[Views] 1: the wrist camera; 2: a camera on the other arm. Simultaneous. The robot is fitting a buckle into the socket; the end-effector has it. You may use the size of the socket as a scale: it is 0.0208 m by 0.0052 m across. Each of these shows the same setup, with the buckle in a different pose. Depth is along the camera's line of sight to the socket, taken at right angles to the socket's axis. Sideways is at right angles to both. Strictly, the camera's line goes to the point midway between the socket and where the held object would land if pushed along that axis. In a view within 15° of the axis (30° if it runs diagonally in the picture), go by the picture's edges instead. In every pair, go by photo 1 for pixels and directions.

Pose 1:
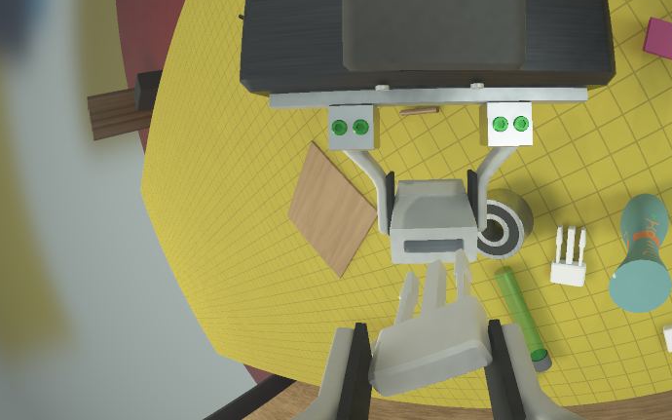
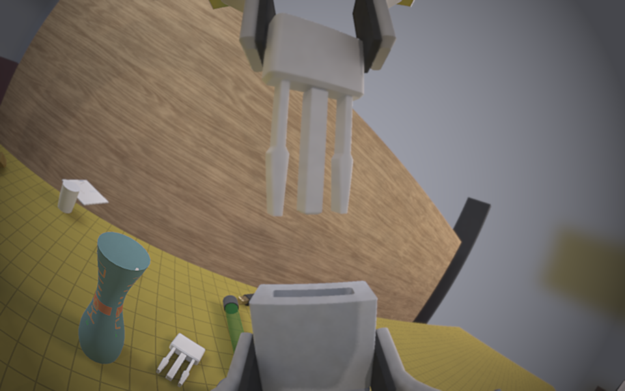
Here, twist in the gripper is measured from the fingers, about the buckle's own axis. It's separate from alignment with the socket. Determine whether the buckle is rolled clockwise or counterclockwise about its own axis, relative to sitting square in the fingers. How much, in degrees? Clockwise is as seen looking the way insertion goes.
counterclockwise, 28 degrees

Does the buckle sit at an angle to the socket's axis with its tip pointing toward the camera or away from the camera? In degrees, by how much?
away, 7 degrees

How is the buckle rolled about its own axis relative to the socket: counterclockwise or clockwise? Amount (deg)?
counterclockwise, 28 degrees

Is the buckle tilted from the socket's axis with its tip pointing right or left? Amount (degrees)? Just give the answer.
right, 4 degrees

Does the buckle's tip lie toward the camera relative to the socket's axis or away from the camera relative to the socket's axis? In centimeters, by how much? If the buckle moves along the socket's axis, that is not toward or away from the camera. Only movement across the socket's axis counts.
toward, 0.56 cm

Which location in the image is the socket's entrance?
(434, 246)

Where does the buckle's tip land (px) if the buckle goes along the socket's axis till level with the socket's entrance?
(434, 232)

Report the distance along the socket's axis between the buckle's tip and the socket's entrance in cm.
2.06 cm

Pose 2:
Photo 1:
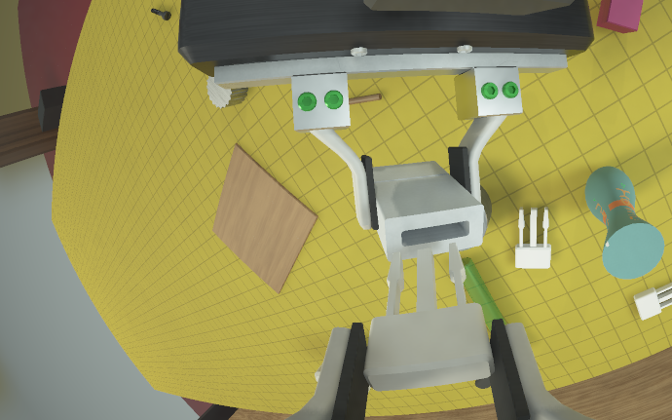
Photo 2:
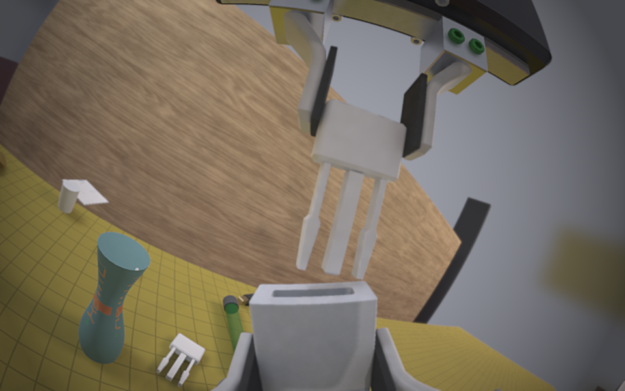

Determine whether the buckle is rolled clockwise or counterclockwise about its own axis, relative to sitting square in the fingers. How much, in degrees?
counterclockwise, 10 degrees

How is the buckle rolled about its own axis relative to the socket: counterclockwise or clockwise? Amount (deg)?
counterclockwise, 10 degrees

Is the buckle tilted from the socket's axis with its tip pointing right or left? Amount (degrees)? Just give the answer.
right, 14 degrees

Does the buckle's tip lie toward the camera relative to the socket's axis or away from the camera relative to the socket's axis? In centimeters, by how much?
away, 0.12 cm

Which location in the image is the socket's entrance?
(436, 233)

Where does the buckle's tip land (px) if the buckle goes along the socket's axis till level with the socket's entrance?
(421, 246)

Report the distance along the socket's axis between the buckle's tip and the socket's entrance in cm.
0.43 cm

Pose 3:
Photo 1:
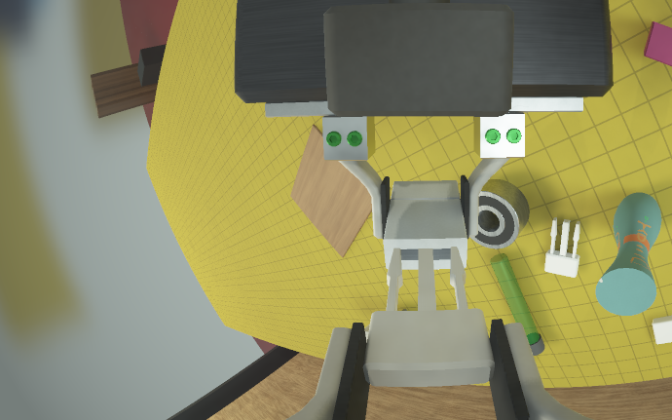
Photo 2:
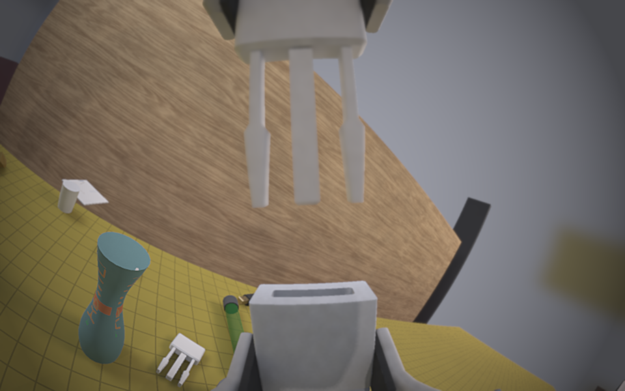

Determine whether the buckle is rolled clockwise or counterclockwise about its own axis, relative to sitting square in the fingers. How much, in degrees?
0 degrees

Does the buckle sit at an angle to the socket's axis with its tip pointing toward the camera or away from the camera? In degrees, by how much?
away, 5 degrees

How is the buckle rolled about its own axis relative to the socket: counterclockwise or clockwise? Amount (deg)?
0 degrees

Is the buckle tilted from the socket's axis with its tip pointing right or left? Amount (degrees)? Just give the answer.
left, 1 degree

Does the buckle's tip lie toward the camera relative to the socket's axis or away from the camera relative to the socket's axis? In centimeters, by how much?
toward, 1.81 cm

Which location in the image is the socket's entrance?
(425, 254)

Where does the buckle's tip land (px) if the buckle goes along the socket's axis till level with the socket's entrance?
(425, 212)

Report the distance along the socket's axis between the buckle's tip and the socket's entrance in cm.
2.26 cm

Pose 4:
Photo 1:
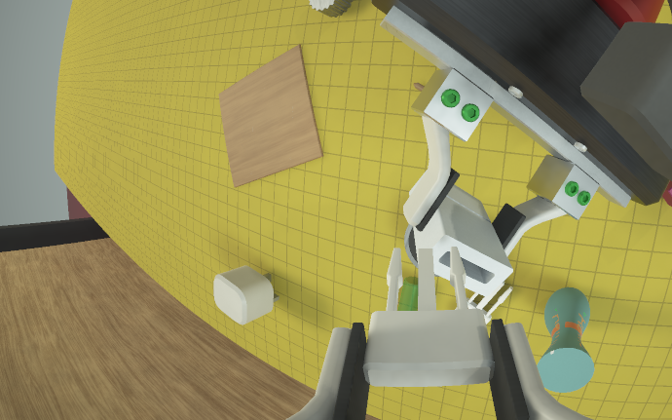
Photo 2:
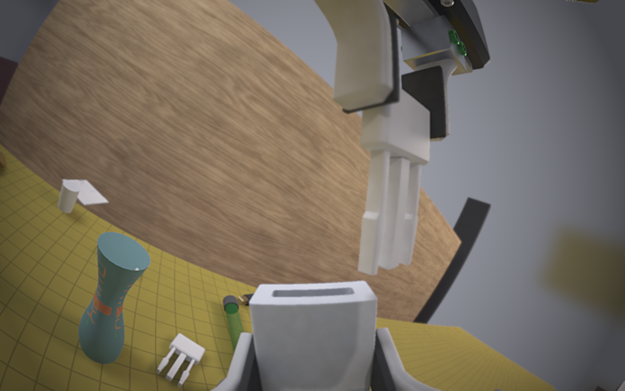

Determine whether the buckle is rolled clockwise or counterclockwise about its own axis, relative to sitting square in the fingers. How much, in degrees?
0 degrees

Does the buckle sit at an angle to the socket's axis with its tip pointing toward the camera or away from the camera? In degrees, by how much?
away, 7 degrees

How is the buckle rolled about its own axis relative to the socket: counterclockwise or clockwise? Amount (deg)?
counterclockwise, 37 degrees

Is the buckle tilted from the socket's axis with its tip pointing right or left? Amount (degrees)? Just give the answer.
right, 4 degrees

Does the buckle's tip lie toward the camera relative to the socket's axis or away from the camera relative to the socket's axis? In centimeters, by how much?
toward, 1.50 cm

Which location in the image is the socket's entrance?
(467, 268)

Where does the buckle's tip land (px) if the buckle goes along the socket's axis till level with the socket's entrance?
(423, 241)

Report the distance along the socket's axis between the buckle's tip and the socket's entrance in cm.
0.60 cm

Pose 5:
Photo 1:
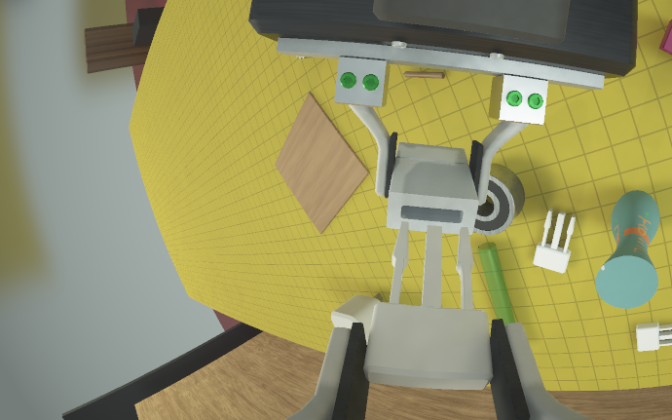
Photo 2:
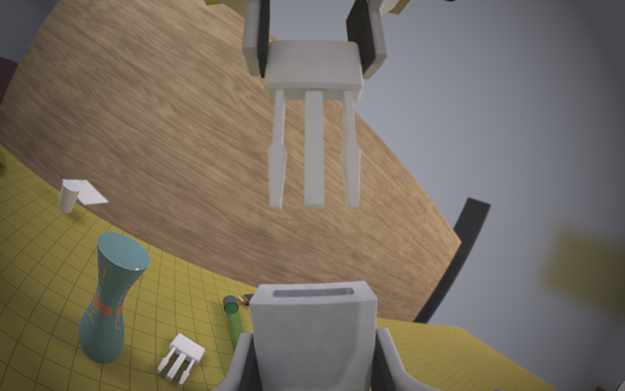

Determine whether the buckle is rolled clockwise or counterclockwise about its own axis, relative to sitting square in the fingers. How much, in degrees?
clockwise, 6 degrees

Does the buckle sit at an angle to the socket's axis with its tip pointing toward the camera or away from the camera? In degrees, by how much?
toward, 8 degrees

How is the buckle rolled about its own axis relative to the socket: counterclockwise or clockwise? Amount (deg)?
counterclockwise, 1 degree

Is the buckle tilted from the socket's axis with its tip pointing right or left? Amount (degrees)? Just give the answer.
right, 3 degrees

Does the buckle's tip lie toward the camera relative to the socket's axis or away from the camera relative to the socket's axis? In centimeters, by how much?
toward, 0.86 cm

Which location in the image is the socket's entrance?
(432, 214)

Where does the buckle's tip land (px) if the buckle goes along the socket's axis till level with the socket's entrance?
(432, 192)

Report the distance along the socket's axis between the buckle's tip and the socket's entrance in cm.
2.17 cm
